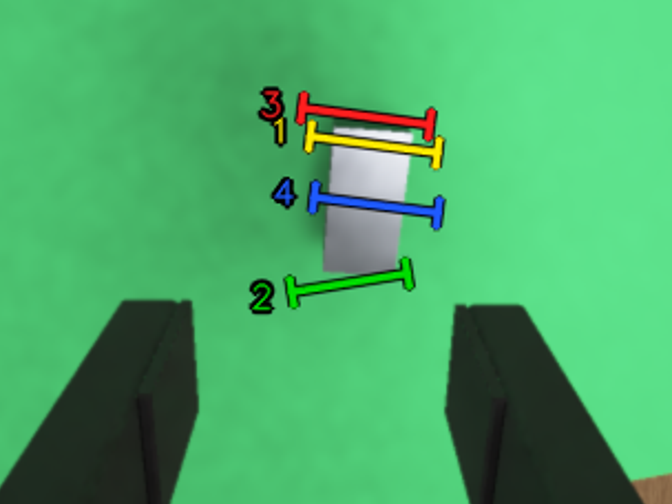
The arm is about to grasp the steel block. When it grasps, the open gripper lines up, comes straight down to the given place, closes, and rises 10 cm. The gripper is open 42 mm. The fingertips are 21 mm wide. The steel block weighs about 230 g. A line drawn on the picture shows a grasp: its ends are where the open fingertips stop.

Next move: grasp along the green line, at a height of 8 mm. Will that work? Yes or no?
No
